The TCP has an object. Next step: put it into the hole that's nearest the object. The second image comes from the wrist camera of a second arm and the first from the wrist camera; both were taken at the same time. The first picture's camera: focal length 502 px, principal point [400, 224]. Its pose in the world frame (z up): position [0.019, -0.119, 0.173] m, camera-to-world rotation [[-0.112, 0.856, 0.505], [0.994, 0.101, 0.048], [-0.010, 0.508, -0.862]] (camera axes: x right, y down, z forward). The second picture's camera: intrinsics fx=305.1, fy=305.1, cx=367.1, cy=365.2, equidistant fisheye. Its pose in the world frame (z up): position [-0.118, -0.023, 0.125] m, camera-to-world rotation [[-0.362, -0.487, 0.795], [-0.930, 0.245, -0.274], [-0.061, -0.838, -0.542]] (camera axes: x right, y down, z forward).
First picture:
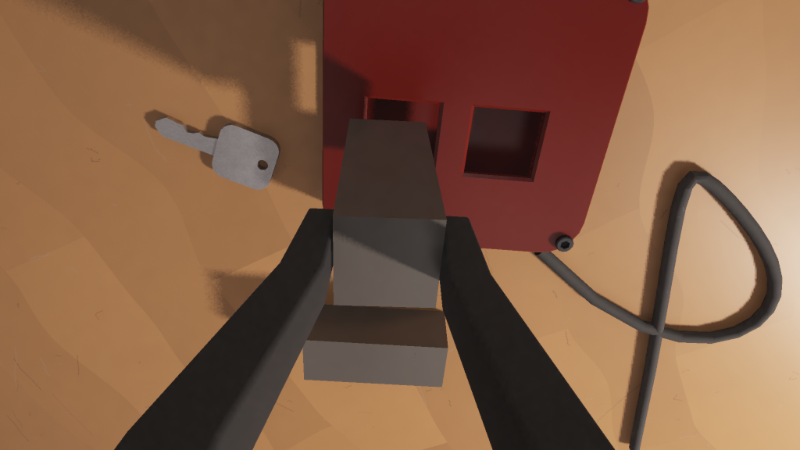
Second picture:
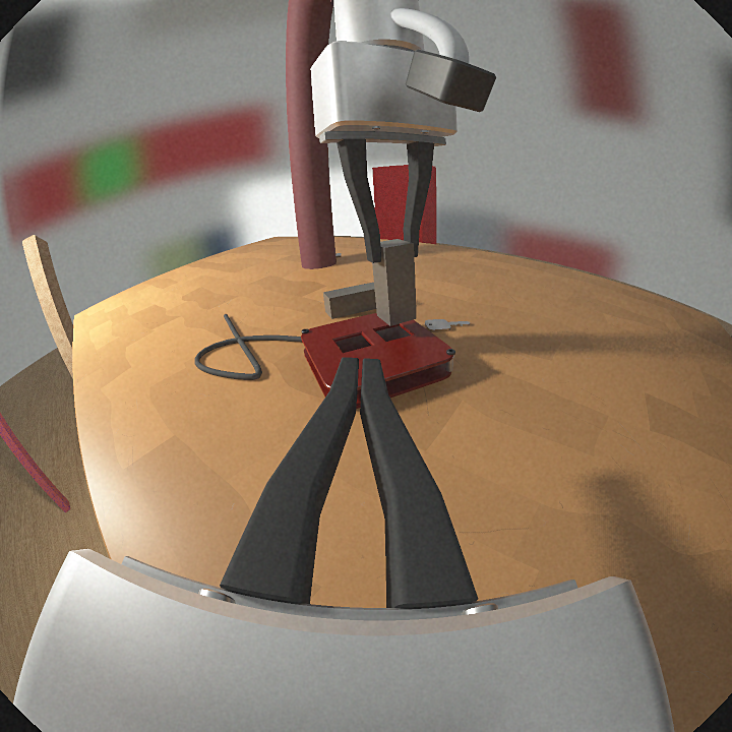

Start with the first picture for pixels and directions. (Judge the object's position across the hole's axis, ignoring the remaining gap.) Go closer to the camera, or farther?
Closer.
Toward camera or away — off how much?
2.7 mm away from the camera.
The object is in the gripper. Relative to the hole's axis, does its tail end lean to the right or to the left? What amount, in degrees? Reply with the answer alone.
Right, 2°
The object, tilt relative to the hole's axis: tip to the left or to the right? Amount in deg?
Left, 2°
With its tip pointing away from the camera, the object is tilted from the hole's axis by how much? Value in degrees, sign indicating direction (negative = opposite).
0
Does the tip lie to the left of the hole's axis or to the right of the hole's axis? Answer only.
Left
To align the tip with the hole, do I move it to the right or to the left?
Right
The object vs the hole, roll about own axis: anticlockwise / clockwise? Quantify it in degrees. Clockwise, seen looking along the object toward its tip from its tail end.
Anticlockwise, 1°
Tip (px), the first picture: [386, 155]
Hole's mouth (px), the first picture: [401, 136]
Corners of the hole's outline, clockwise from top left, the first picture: [367, 98], [440, 104], [432, 171], [364, 166]
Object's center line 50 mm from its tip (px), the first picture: [387, 241]
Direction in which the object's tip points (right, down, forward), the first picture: [-0.03, -0.51, 0.86]
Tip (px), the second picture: [396, 317]
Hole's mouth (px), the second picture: [393, 331]
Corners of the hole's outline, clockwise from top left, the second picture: [373, 329], [399, 323], [413, 334], [386, 341]
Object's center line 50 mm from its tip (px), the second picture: [392, 255]
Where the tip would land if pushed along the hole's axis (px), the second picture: [396, 328]
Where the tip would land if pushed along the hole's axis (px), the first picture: [387, 143]
